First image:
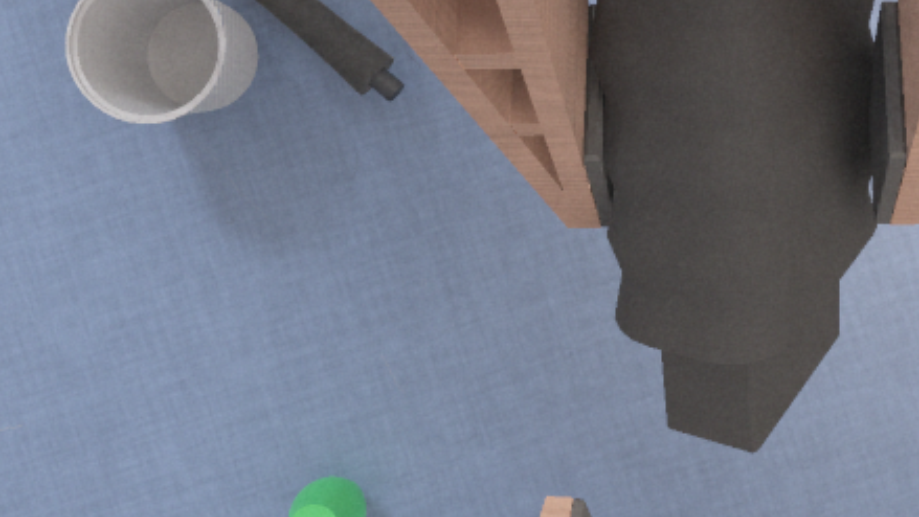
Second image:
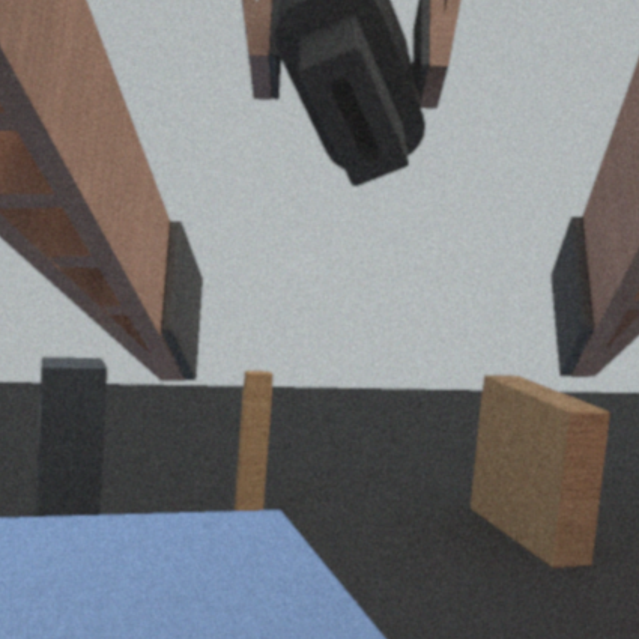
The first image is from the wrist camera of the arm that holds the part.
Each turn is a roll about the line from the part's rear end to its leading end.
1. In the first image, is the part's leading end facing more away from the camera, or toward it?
away
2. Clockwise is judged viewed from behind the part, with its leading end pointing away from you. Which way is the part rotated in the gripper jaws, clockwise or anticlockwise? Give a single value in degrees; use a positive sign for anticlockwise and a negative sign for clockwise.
-26
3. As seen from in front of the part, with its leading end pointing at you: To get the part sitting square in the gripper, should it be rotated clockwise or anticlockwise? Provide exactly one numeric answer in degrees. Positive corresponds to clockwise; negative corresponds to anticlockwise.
26
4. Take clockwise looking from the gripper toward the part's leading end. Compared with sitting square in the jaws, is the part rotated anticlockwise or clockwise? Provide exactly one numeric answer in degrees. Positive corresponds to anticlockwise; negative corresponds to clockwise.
-26
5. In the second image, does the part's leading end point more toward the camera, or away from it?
toward
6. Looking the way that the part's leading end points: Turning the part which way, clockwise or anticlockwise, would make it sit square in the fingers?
anticlockwise
